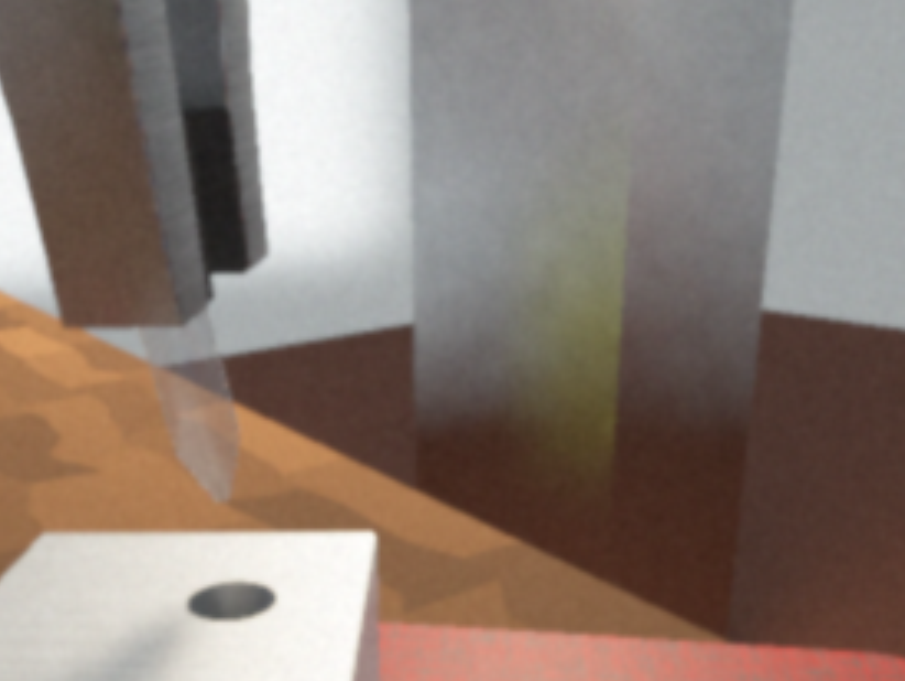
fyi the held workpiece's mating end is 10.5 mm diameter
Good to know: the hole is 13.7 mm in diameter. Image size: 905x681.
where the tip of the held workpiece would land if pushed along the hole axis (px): [228, 562]
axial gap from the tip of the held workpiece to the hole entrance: 11.0 mm
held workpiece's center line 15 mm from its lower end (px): [197, 407]
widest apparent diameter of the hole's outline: 92 px
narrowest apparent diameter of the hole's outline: 40 px
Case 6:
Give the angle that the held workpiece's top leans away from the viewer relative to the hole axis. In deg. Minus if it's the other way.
+3
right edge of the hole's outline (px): [277, 596]
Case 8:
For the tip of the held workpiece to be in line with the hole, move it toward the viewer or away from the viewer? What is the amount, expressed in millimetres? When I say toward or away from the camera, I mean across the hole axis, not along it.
13.8 mm toward
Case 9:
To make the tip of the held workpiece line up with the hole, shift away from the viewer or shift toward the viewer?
toward
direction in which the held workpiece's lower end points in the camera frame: [0.25, 0.92, 0.31]
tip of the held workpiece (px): [223, 498]
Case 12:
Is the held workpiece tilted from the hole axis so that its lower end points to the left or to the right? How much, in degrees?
10° right
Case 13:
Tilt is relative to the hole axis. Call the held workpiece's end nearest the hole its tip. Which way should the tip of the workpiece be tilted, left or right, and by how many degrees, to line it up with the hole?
Left, 10 degrees
